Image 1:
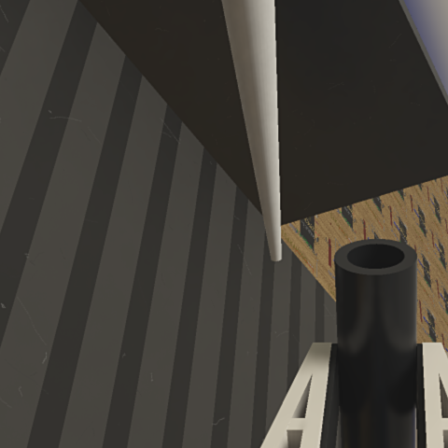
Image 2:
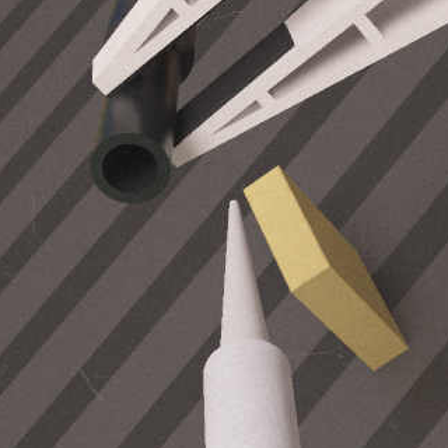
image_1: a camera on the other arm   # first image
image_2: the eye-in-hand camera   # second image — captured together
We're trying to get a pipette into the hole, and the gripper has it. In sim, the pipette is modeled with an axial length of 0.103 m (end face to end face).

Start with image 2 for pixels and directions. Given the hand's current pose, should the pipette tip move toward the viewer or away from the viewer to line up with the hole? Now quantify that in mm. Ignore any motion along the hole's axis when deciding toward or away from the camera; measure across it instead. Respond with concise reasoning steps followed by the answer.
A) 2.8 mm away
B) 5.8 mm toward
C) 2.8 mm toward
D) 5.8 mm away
Image 2: tip at (234, 203), hole at (130, 168)
Image 1: tip at (276, 258), hole at (375, 255)
Let g be the gap along the axis, d the offset away from image 2's camera, and s the offset to the right in image 2
s ≈ 19.5 mm
In image 2 it looks 3.3 mm out along the axis: 0.48 g + 0.87 d - 0.08 s = 3.3
In image 1 it looks -0.2 mm out along the axis: 0.9 g + 0.32 d - 0.29 s = -0.2
Solving: g = 5.1 mm, d = 2.8 mm
Answer: C
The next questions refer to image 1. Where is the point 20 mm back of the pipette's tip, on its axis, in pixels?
(263, 142)
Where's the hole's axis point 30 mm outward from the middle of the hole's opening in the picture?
(373, 91)
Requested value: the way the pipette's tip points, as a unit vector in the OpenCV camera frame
[0.03, 0.91, 0.42]
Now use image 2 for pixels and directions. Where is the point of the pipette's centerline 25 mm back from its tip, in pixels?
(239, 279)
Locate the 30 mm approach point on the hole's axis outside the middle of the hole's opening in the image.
(116, 256)
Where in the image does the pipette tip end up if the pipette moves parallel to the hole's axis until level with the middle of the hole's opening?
(234, 190)
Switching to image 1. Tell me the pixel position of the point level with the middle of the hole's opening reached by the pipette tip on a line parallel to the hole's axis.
(278, 286)
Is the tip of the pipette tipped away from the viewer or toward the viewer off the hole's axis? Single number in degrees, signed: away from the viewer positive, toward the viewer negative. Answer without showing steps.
1
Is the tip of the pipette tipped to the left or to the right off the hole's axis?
Right
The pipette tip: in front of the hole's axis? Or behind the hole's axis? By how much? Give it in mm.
In front, 10.0 mm
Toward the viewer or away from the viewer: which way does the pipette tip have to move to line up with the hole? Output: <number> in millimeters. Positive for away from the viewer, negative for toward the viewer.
10.0
